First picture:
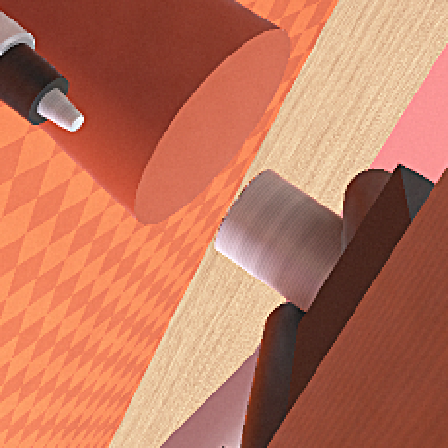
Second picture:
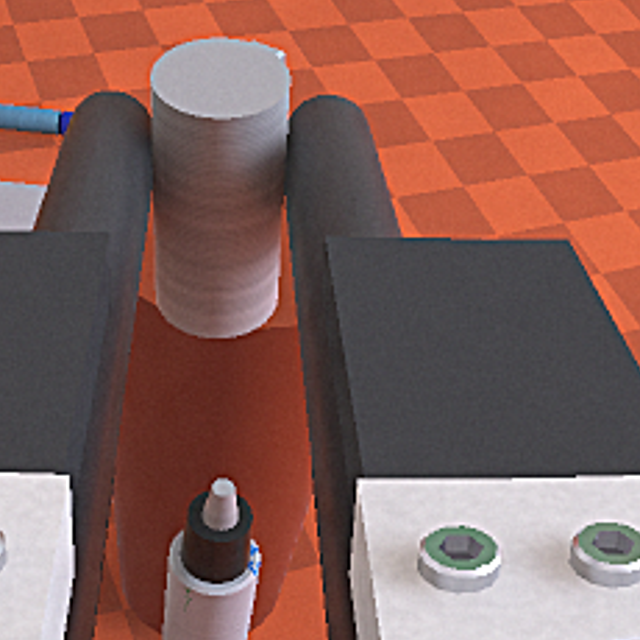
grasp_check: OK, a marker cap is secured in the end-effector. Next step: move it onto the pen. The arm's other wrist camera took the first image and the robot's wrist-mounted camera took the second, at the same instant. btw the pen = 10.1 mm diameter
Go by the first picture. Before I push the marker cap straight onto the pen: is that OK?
Not yet. Swing the marker cap's rear end 3 degrees down in the image, pivoting on its leading end. Move the marker cap 6 mm down in the image and 6 mm towards the camera. Then guide it straight on.
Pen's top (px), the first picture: [77, 123]
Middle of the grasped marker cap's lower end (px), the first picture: [243, 209]
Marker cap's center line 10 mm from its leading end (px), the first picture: [295, 245]
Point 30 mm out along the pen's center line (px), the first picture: [222, 239]
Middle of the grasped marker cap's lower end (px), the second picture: [216, 295]
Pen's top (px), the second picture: [223, 487]
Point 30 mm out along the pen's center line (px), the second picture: [243, 331]
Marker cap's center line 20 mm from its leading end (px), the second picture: [218, 168]
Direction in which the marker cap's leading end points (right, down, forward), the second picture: [-0.02, 0.78, 0.62]
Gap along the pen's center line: 28 mm
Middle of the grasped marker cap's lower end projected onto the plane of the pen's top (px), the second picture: [201, 443]
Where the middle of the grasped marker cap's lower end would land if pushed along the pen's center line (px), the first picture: [110, 105]

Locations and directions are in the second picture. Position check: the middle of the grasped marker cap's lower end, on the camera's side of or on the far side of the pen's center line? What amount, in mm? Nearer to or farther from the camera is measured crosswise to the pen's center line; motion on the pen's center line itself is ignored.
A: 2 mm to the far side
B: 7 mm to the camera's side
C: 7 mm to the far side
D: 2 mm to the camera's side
C

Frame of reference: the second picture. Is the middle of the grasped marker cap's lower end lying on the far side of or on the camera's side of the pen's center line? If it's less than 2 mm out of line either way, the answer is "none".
Far side

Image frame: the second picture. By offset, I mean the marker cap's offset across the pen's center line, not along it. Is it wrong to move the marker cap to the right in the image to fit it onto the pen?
No

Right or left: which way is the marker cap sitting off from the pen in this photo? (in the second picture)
left
